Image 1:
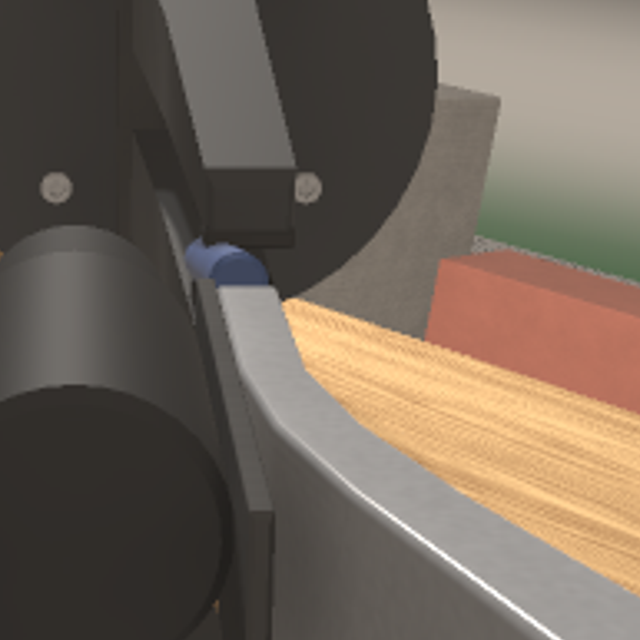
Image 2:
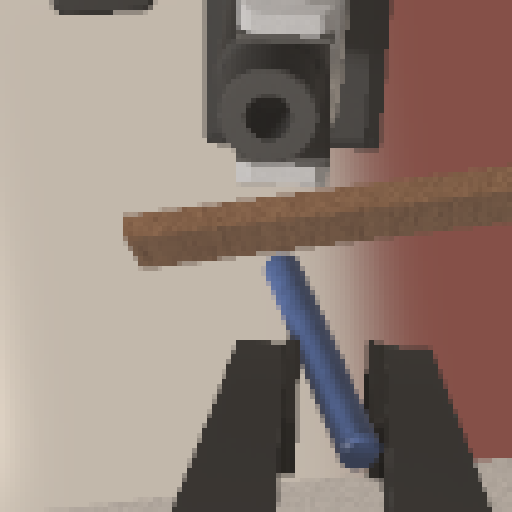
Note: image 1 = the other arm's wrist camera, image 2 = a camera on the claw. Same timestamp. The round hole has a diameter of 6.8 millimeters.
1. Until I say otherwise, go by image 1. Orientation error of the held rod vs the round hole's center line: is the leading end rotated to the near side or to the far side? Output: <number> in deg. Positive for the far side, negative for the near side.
-14
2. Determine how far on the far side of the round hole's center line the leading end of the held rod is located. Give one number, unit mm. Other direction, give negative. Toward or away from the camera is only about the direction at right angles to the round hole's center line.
5.1
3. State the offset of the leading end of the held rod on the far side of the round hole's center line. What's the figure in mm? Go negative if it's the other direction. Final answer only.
5.1
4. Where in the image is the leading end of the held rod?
(239, 282)
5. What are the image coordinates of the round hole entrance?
(74, 316)
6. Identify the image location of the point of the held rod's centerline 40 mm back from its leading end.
(208, 260)
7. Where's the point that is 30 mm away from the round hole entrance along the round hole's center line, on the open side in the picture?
(74, 211)
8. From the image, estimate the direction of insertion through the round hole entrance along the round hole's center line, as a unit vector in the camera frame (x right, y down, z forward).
[0.00, 0.24, -0.97]
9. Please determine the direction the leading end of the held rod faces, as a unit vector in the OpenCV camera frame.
[-0.02, -0.01, -1.00]
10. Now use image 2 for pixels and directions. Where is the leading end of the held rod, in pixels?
(281, 266)
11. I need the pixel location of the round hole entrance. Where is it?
(268, 118)
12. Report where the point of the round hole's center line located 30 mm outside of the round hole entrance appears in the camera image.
(258, 218)
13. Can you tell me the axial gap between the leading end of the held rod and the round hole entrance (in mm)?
17.3 mm
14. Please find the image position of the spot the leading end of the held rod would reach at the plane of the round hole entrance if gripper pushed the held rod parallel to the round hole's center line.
(285, 207)
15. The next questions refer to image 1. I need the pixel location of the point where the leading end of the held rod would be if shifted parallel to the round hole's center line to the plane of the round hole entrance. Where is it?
(260, 352)
